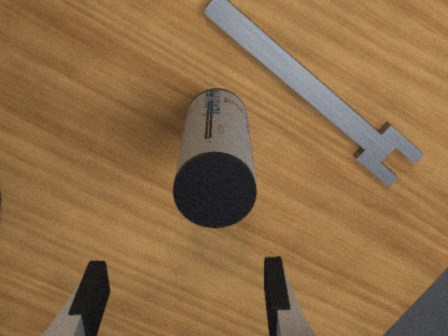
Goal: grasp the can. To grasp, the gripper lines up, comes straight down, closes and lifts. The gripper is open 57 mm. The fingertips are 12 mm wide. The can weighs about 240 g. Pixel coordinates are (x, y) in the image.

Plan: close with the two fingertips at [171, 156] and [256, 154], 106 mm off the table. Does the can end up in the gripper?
Yes.
